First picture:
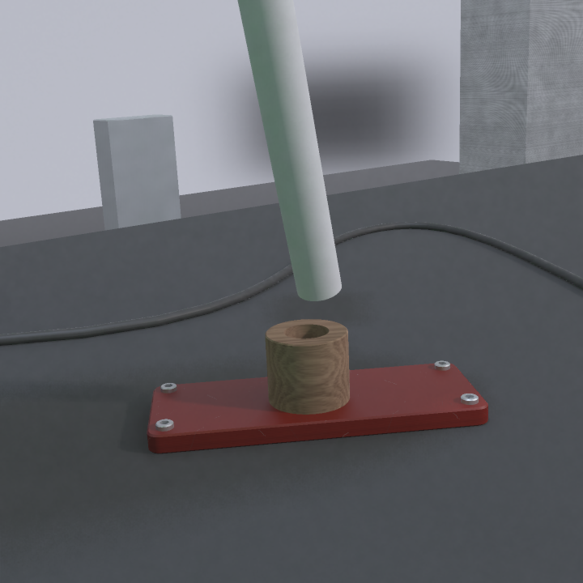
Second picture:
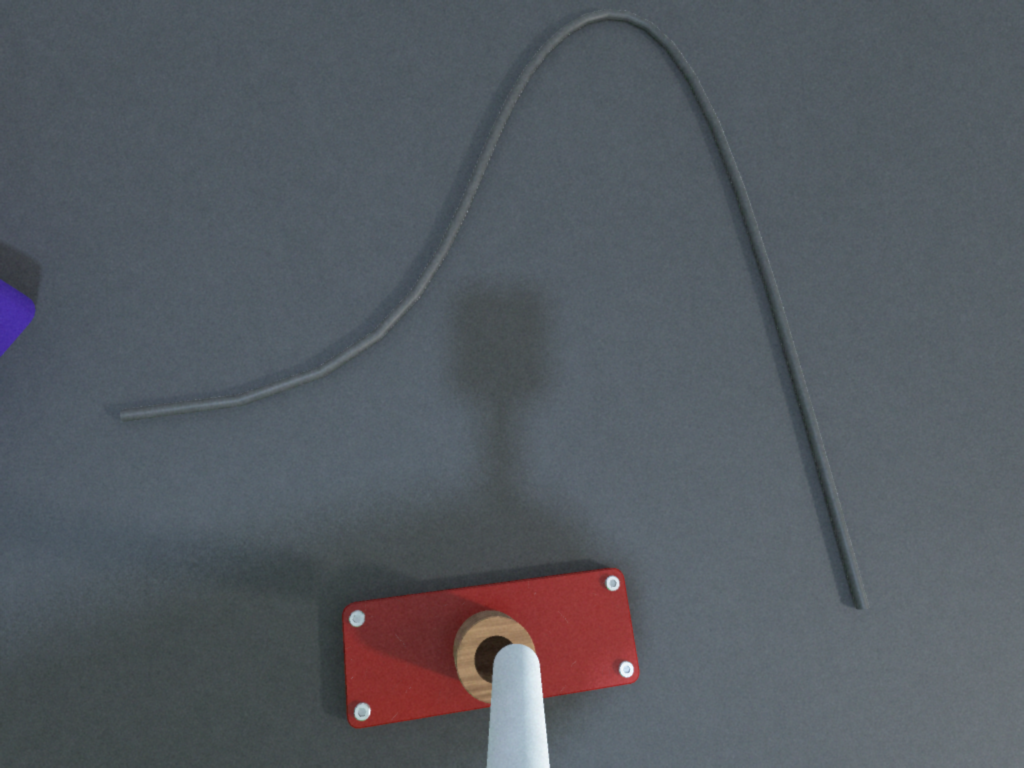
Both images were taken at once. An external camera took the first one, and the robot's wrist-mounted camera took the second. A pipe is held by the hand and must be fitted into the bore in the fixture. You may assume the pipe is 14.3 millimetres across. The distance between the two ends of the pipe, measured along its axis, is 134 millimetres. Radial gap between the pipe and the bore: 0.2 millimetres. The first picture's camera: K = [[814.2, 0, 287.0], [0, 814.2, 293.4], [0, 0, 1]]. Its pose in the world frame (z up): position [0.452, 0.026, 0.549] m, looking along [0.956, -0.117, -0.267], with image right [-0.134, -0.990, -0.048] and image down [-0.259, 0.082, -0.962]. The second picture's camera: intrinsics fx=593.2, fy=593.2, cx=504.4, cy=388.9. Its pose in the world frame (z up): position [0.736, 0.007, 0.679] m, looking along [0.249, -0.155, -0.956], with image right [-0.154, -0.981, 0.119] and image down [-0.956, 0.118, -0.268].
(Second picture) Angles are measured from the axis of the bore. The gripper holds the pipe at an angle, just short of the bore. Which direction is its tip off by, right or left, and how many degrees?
Right, 7 degrees

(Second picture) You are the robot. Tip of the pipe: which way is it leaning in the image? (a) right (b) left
a

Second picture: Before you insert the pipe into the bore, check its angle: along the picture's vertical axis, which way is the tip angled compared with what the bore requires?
Up

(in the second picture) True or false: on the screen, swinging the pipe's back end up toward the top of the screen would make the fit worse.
False

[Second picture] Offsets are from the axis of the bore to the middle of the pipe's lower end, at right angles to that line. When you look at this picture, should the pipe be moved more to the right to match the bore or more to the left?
left

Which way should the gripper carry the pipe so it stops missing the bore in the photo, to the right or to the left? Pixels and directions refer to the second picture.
It should carry it to the left.

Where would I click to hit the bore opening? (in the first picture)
(306, 331)

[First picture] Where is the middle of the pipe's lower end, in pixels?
(319, 288)

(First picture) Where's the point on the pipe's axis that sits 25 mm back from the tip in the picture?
(306, 219)

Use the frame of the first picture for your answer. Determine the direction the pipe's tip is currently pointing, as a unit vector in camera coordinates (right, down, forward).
[0.18, 0.84, 0.52]

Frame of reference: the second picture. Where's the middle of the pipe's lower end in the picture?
(516, 666)

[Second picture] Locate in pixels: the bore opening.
(496, 659)

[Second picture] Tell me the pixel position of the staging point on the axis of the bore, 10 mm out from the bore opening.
(499, 664)

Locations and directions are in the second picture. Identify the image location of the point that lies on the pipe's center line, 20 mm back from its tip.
(517, 701)

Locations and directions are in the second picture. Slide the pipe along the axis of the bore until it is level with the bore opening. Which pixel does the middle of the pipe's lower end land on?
(510, 659)

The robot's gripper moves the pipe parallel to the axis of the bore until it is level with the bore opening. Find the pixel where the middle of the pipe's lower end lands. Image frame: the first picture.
(321, 330)

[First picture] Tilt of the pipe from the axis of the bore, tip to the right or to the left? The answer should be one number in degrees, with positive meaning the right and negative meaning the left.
7

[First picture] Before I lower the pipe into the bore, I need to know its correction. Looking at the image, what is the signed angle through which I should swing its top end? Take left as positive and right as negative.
-7°

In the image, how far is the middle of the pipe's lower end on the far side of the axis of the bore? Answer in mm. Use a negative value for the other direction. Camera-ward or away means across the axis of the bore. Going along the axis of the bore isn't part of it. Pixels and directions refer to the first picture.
0.0
